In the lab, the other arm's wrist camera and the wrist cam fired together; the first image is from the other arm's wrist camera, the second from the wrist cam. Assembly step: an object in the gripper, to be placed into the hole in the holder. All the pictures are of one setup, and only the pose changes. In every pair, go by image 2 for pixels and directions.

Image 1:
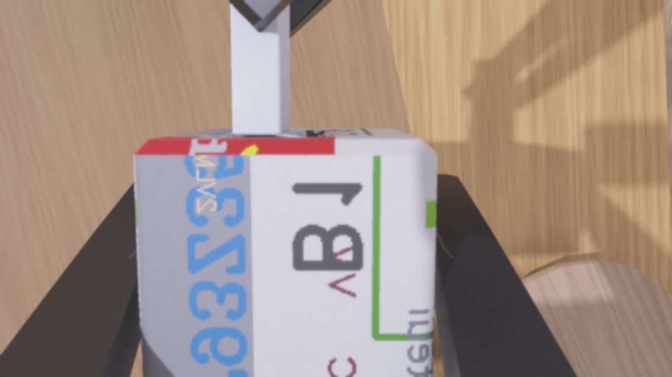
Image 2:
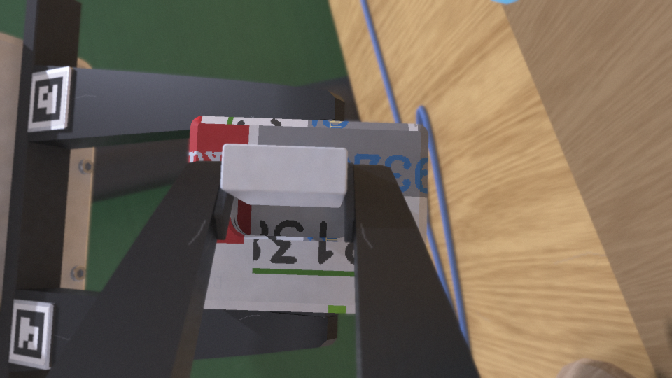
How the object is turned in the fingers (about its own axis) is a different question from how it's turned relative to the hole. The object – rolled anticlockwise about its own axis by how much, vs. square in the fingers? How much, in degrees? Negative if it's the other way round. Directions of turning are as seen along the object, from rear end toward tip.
-1
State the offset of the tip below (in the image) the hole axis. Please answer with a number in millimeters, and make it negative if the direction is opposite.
-3.0
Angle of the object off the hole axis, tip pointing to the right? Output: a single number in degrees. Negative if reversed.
0
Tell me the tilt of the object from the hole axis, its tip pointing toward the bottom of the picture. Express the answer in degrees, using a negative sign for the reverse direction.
0
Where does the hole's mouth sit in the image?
x=293, y=203
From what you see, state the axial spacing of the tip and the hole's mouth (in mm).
0.2

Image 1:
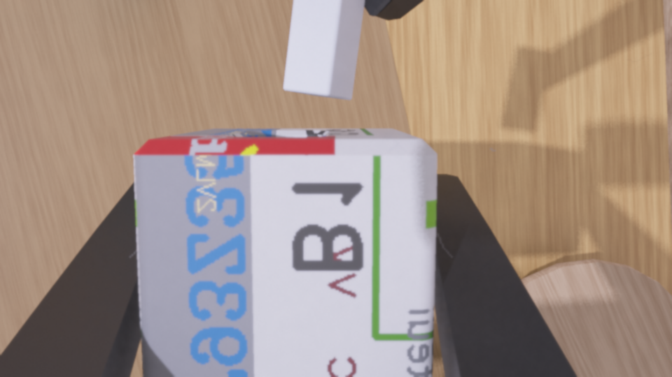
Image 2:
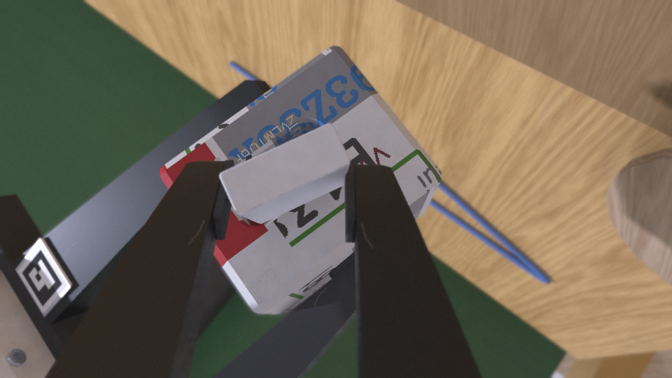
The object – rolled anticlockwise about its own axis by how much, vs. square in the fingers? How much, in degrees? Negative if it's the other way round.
26
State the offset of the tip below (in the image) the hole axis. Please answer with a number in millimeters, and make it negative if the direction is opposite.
4.7
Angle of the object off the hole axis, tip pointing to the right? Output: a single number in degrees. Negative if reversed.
-4
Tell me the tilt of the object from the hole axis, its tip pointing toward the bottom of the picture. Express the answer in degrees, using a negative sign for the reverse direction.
-6
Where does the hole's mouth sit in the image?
x=282, y=172
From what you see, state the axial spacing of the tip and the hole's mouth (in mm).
5.9

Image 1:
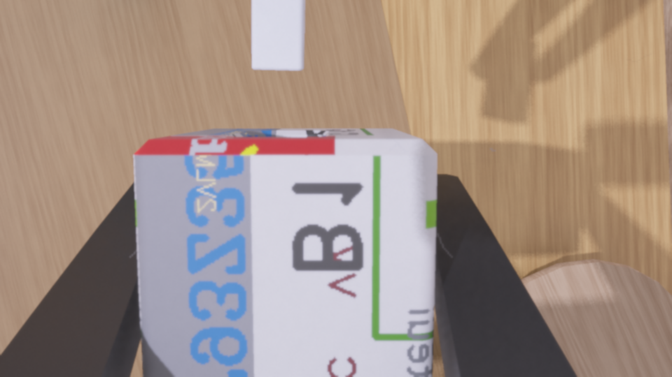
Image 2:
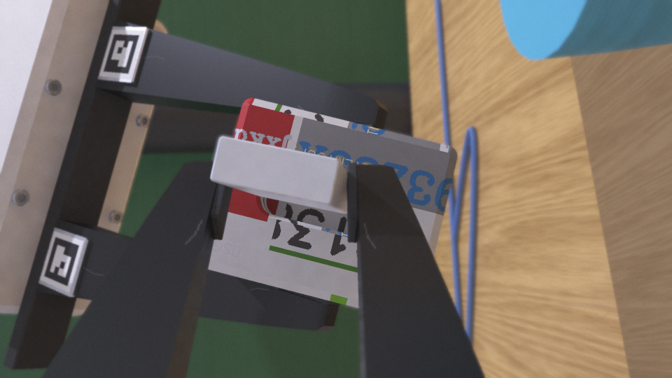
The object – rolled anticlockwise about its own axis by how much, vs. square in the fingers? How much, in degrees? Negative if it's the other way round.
-11
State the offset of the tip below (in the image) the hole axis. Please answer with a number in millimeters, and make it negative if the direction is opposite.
-0.6
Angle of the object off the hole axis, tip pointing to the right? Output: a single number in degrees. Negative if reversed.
4
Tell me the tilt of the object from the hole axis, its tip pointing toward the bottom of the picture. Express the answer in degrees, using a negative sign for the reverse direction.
0
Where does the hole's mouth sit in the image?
x=319, y=194
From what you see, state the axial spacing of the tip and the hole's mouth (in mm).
9.7
